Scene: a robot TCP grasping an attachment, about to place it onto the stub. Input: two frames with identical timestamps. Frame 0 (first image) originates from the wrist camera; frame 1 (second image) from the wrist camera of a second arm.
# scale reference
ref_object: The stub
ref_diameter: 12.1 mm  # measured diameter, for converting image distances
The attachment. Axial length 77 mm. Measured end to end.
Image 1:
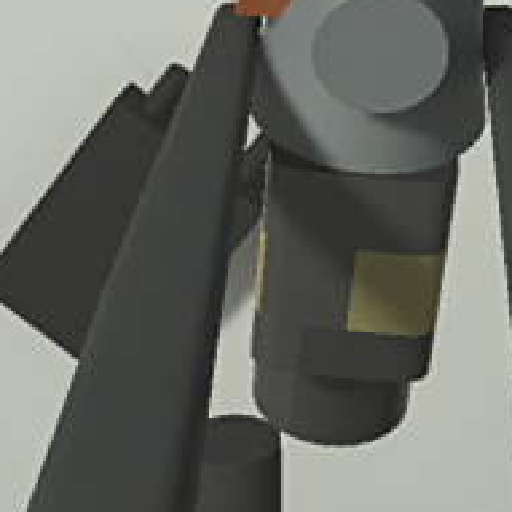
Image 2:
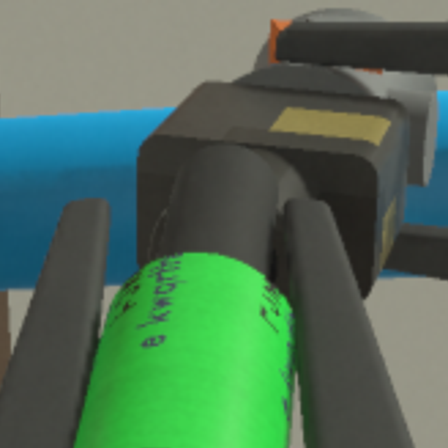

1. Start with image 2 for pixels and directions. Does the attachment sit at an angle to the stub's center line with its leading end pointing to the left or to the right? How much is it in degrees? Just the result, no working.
11° left
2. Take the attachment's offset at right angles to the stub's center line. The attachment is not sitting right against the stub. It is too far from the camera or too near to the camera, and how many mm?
Too far from the camera, by 12 mm.
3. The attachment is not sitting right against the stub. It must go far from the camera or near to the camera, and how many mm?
Near to the camera, by 12 mm.
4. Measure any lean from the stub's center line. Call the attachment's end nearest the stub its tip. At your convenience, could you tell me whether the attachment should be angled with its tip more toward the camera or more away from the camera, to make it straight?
Away
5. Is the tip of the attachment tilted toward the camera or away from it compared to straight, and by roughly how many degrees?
Toward the camera, 5°
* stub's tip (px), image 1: (232, 439)
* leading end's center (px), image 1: (330, 395)
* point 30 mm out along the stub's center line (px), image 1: (227, 214)
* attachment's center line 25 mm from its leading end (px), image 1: (350, 225)
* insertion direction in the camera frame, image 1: [0.00, 0.95, 0.31]
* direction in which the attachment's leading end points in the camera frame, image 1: [-0.10, 0.88, 0.46]
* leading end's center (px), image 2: (224, 262)
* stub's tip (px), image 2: (226, 192)
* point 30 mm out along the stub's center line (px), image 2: (243, 94)
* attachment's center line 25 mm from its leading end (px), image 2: (270, 196)
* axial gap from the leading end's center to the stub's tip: 6 mm
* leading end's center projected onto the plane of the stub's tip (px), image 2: (221, 285)
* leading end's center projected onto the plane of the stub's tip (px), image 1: (330, 438)
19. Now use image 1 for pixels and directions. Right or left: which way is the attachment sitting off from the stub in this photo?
right
